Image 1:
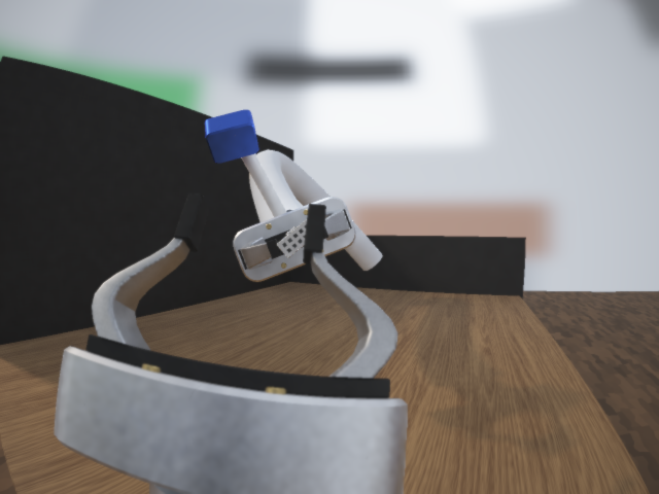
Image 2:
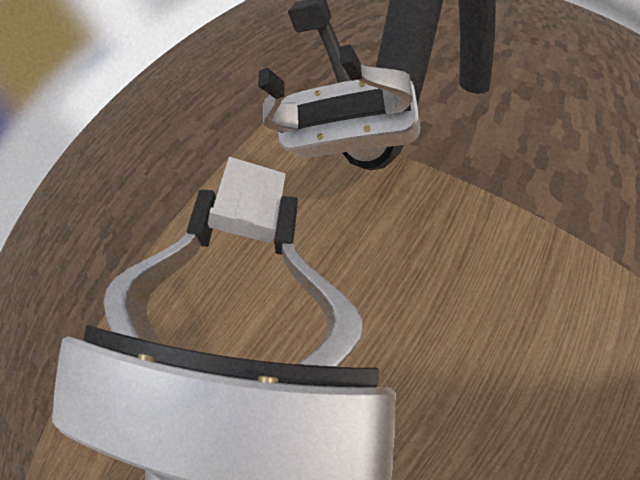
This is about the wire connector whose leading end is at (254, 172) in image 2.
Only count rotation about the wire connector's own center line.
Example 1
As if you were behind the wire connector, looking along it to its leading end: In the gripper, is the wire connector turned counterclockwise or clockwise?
clockwise
